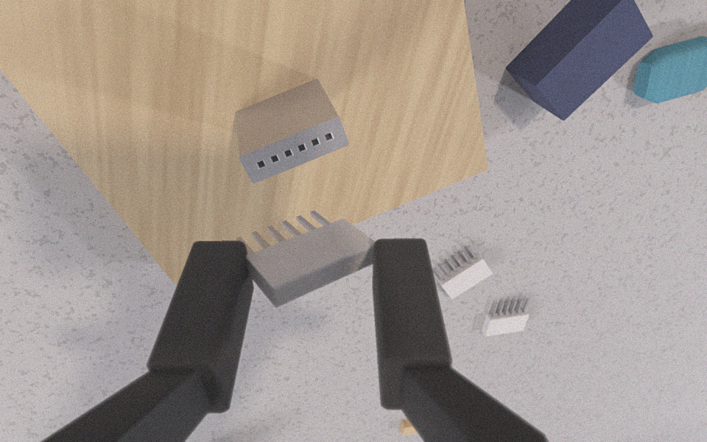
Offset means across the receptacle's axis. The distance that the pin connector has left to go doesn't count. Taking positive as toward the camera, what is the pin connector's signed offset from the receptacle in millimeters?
-6.8 mm

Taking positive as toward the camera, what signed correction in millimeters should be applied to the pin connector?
+6.8 mm

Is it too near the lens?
No

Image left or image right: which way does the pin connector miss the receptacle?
Image left

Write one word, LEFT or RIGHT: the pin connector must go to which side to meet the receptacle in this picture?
RIGHT

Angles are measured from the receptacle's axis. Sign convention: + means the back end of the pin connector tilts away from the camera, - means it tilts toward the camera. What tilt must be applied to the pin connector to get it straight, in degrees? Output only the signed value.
+2

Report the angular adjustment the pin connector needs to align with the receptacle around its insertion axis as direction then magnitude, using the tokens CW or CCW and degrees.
CCW 17

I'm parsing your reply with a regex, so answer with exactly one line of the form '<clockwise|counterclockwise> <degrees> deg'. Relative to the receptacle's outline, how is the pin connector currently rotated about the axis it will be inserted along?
clockwise 17 deg

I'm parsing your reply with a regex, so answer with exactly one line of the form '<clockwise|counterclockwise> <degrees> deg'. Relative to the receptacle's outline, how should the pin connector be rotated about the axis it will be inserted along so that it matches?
counterclockwise 17 deg

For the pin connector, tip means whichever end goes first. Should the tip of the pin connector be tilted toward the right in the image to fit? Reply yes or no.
yes

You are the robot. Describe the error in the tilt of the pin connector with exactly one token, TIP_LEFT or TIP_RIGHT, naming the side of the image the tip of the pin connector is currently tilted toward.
TIP_LEFT
